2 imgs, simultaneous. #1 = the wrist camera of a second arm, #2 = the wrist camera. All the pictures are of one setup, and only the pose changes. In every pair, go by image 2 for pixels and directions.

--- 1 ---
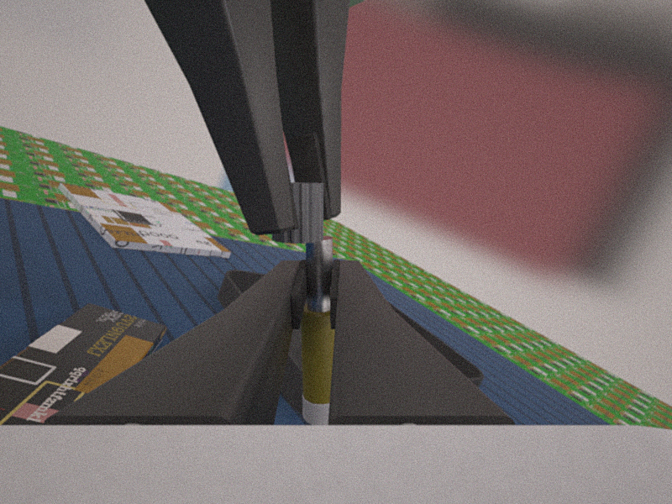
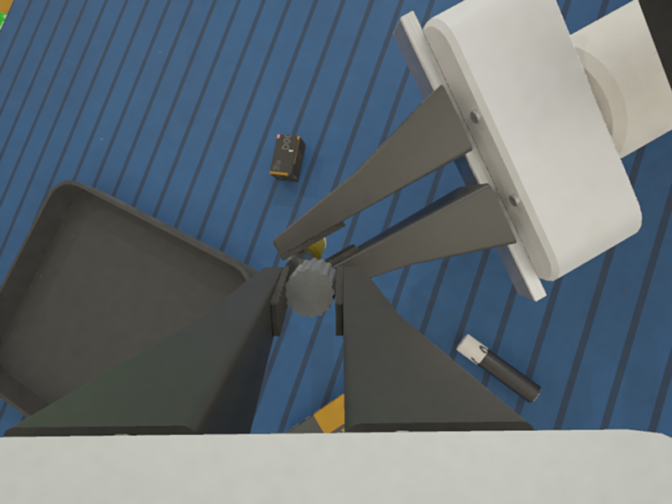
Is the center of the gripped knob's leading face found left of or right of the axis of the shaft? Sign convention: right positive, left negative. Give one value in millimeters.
6.9
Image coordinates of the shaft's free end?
(296, 270)
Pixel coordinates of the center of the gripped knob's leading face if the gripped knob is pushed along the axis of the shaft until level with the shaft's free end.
(316, 279)

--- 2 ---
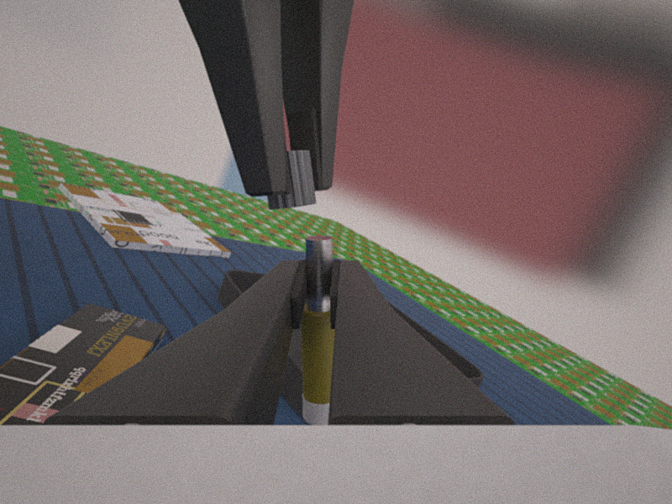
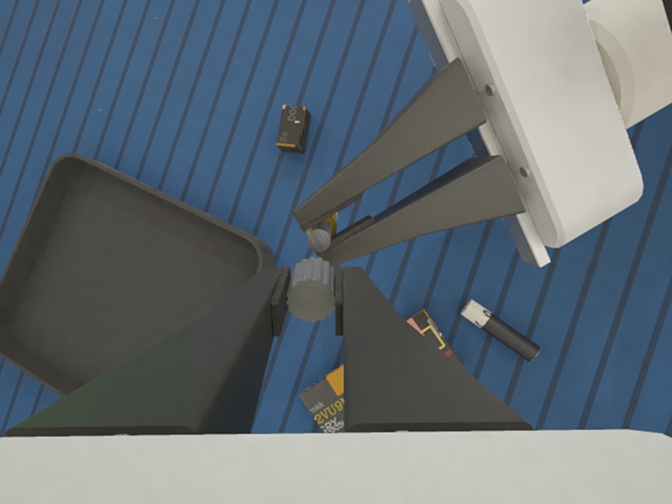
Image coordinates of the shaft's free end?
(318, 240)
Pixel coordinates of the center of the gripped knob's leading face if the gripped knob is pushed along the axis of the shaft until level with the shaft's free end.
(315, 269)
